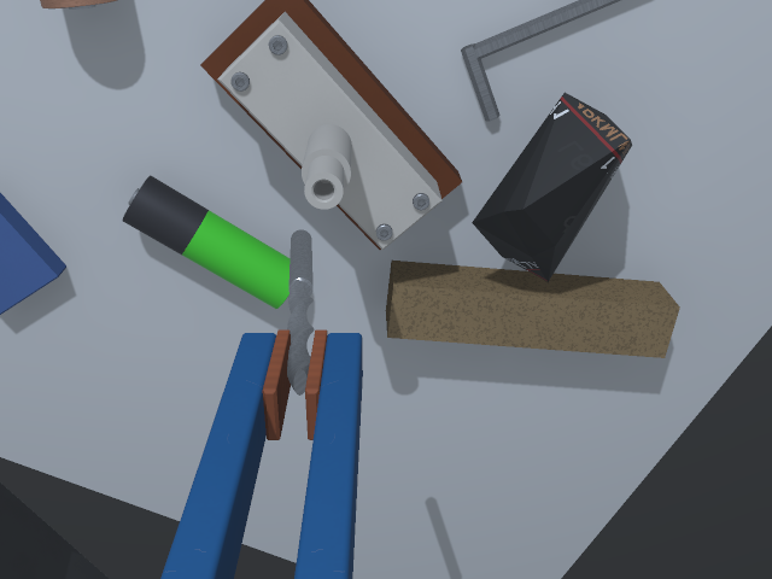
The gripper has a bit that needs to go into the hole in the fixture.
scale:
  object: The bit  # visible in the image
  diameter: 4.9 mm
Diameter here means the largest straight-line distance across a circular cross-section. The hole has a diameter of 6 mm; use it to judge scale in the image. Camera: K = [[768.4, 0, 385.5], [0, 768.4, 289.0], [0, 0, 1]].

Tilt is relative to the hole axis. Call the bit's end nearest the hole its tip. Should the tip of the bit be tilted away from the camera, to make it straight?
No
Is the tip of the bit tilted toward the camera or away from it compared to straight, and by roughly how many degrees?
Away from the camera, 1.8°
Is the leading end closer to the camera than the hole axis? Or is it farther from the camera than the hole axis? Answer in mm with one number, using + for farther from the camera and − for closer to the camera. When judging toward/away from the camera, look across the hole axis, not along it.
-2
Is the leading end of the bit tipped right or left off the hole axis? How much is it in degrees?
left, 3.6°
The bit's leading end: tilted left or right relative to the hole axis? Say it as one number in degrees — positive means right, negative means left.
-3.6
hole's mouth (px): [323, 191]
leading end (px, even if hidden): [301, 238]
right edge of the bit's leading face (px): [309, 240]
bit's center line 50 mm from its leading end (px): [300, 339]
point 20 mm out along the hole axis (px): [320, 215]
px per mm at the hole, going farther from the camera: 3.3
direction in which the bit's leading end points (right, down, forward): [-0.10, -0.42, 0.90]
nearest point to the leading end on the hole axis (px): [315, 249]
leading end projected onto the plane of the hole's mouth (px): [311, 182]
